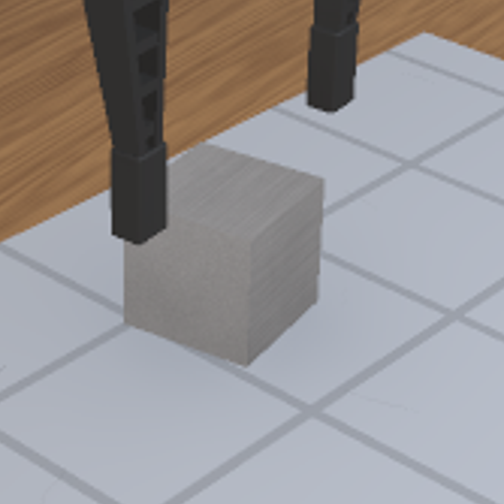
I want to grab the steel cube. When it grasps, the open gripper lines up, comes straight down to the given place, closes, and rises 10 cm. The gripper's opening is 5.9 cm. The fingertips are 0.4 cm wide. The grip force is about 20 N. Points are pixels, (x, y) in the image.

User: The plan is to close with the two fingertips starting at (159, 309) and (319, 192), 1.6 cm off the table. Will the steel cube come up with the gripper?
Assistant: Yes
